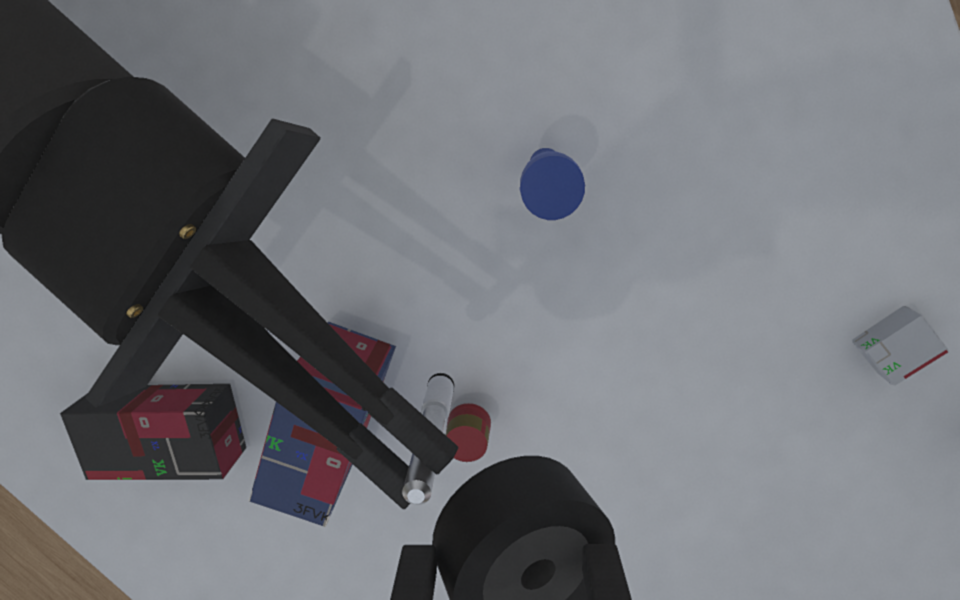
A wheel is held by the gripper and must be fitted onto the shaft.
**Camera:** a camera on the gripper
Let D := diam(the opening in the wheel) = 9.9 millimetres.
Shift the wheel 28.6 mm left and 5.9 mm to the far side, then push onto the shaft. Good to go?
No. Tilt the wheel's back end 23° left and 2° to the near side, pivoting on its leading end. Then make that move, and push it straight on.
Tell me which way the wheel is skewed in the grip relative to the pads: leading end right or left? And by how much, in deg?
22° left
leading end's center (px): (508, 521)
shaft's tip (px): (416, 496)
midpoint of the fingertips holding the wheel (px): (509, 558)
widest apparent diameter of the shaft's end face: 17 px
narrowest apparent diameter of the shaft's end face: 14 px
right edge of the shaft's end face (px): (424, 497)
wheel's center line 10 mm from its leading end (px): (523, 547)
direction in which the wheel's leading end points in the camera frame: [-0.35, -0.35, 0.87]
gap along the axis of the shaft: 14.5 mm
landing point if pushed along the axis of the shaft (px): (507, 490)
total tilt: 23°
